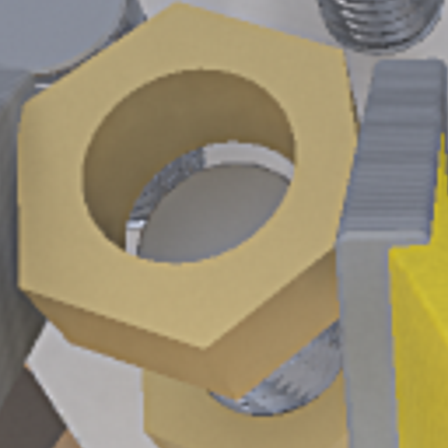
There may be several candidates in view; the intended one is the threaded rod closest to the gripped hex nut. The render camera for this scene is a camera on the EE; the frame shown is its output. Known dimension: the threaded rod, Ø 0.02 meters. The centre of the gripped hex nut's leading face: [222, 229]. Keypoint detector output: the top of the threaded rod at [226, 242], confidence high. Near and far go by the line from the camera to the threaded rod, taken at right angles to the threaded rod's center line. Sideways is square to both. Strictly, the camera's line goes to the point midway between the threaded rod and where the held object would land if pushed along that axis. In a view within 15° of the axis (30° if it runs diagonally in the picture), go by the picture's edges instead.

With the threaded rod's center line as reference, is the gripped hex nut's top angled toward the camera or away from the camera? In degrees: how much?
0 degrees
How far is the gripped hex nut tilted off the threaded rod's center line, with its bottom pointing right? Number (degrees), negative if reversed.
0
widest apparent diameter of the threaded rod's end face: 177 px
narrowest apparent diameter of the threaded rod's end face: 153 px
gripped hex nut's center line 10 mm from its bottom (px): [203, 191]
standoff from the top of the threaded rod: 1.8 mm
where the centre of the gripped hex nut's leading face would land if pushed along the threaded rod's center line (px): [225, 235]
